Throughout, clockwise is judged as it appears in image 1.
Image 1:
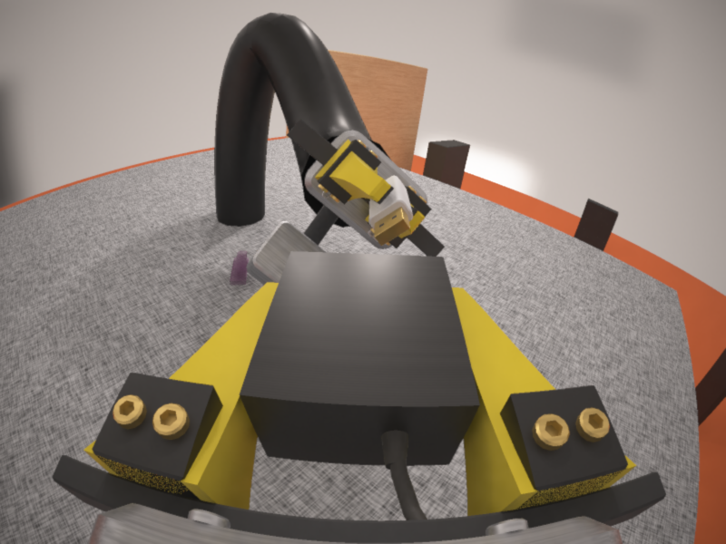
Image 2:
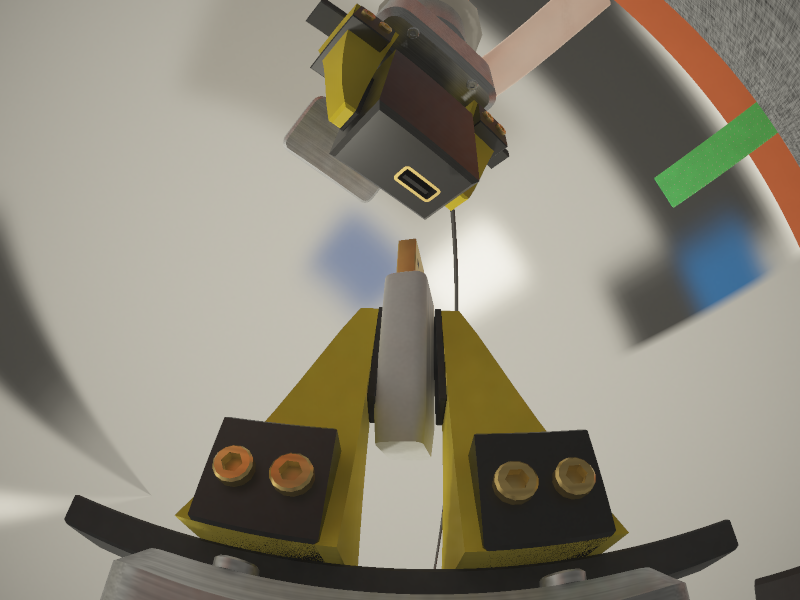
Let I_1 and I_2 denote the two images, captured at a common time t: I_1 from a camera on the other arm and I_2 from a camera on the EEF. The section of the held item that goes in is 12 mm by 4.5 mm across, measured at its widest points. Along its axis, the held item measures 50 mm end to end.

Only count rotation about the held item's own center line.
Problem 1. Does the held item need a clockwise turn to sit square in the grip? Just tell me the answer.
No
